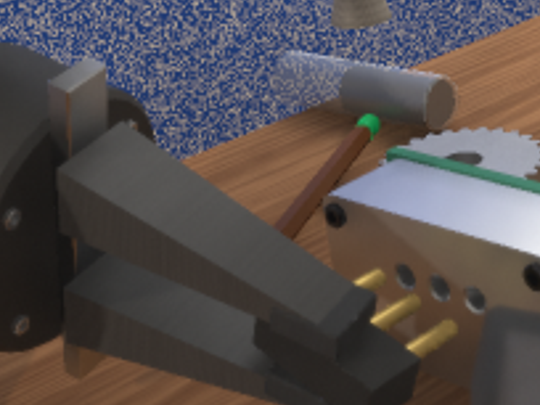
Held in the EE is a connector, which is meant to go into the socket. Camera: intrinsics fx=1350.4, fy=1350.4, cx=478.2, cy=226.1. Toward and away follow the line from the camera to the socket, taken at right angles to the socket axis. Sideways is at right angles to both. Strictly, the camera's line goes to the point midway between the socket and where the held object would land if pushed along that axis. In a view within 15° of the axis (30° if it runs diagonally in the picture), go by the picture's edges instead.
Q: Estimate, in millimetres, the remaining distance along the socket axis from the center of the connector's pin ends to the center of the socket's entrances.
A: 8.5 mm

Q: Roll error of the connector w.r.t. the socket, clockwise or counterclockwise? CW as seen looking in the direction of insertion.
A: clockwise

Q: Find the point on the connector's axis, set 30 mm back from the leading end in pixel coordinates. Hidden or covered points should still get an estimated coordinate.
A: (330, 354)

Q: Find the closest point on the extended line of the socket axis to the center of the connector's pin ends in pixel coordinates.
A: (415, 302)

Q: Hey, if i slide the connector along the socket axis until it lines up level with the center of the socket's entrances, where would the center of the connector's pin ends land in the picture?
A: (437, 287)

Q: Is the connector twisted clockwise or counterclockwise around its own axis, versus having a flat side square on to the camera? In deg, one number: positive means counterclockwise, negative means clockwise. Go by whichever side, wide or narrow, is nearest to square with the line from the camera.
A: +33.2

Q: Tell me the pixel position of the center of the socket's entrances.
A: (438, 287)

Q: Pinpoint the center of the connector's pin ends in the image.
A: (414, 301)

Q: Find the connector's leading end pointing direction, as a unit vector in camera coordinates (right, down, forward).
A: [0.62, -0.37, 0.69]

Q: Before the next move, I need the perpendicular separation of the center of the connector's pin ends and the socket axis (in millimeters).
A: 0.6 mm
